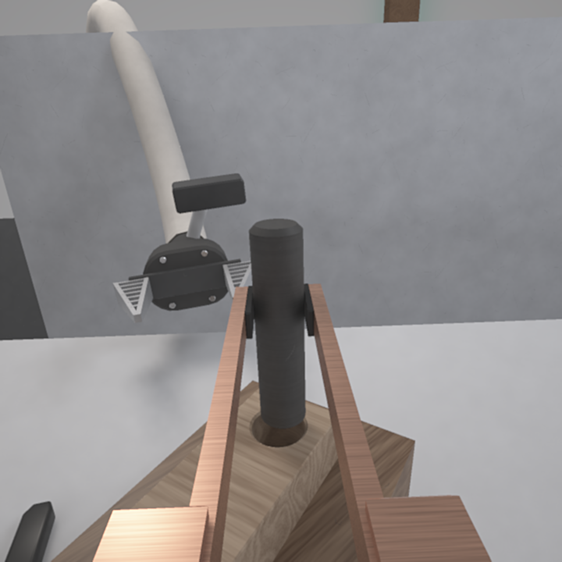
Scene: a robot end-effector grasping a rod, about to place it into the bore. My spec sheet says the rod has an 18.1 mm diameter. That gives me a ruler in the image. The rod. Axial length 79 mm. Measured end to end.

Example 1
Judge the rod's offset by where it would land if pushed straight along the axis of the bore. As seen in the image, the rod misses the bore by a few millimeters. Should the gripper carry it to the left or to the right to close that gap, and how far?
To the left, 2.1 mm
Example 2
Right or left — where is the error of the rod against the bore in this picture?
Right
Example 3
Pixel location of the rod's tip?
(283,416)
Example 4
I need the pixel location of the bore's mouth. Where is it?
(278,425)
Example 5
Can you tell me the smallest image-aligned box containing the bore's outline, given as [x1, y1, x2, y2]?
[251, 407, 305, 445]
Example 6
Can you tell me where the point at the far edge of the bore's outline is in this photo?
(277,407)
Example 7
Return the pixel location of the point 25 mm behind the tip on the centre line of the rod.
(281,363)
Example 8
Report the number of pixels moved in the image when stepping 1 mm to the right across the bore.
2.5
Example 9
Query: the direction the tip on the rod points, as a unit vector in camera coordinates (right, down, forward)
[0.03, 0.93, 0.37]
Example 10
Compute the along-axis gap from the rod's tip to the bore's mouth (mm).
4.5
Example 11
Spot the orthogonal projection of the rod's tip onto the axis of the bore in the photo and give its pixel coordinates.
(278,416)
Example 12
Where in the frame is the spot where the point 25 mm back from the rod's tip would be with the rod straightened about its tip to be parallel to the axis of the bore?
(281,363)
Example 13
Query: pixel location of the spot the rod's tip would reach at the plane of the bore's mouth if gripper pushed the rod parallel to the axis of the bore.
(283,425)
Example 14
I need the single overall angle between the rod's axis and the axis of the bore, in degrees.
0
